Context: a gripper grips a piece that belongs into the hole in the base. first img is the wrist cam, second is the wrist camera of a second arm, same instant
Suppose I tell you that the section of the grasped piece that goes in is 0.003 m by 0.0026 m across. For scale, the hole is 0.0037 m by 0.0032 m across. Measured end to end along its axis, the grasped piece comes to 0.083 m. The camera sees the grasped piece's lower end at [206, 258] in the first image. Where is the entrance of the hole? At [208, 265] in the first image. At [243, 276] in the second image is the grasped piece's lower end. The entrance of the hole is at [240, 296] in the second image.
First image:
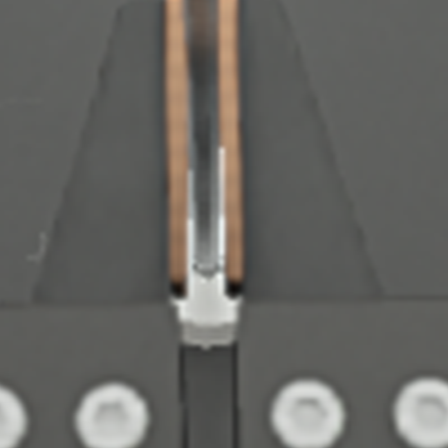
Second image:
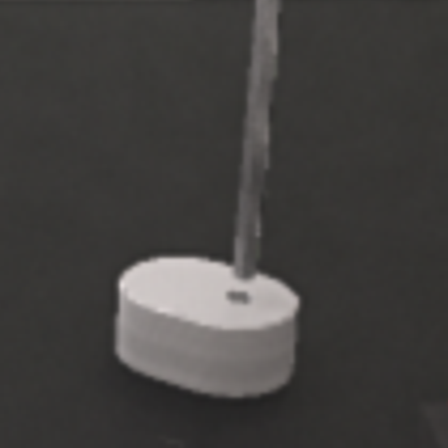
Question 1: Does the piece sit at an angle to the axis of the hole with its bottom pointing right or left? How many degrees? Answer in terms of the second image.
0.0 degrees
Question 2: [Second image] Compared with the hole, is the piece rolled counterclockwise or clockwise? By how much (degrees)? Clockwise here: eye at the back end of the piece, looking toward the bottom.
Unclear from this view: probably between 21.0 degrees clockwise and 20.0 degrees counterclockwise. I'd look again from closer, or from another side.
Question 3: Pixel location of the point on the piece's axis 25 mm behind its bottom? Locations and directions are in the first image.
[204, 181]
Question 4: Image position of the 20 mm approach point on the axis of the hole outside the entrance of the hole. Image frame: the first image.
[206, 206]
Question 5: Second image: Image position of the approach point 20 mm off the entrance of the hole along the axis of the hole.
[254, 149]
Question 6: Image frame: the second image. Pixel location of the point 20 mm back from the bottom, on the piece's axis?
[257, 127]
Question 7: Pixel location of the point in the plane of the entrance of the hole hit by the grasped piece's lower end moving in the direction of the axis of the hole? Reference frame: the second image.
[241, 297]
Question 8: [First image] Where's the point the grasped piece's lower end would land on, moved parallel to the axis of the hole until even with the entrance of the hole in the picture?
[206, 266]
